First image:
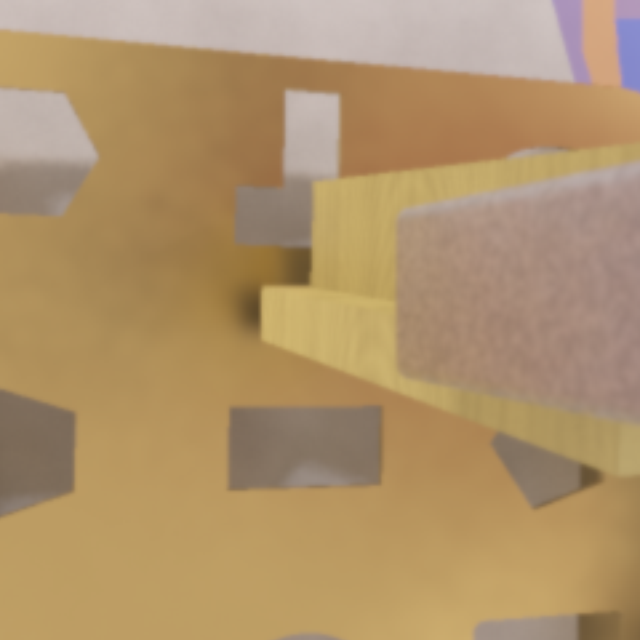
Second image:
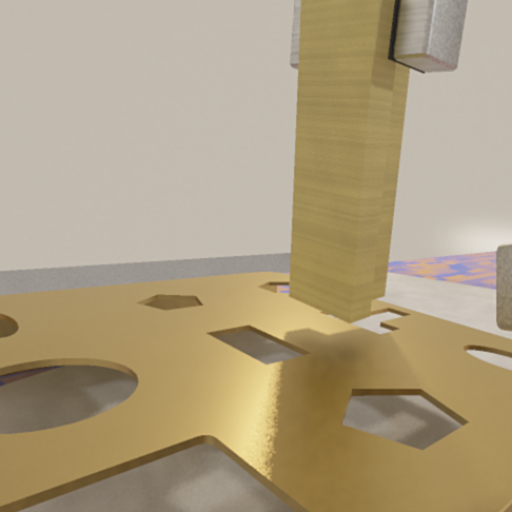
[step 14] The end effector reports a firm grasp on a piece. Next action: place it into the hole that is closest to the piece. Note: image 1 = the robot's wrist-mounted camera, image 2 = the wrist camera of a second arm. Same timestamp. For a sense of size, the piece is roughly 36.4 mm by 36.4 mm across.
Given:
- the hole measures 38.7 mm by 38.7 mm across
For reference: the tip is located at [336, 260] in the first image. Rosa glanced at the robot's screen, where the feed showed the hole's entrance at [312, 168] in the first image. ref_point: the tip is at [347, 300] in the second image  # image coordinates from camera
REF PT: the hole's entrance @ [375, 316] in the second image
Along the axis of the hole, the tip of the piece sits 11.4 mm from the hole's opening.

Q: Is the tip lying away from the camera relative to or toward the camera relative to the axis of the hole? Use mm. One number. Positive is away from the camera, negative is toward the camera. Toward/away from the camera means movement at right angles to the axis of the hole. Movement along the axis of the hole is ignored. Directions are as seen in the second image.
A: -19.1

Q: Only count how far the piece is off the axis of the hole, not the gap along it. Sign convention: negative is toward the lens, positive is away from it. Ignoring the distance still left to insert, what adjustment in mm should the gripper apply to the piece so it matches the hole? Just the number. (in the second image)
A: 19.1

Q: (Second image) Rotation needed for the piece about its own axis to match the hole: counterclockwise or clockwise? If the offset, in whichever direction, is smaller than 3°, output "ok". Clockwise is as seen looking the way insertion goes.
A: ok

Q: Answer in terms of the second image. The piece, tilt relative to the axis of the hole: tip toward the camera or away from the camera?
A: Away
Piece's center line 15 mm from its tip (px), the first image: [363, 263]
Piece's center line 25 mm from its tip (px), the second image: [352, 244]
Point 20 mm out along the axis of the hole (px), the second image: [379, 275]
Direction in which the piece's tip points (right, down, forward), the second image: [-0.08, 0.94, 0.32]
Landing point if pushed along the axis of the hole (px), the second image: [345, 325]
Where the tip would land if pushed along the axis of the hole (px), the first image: [320, 262]
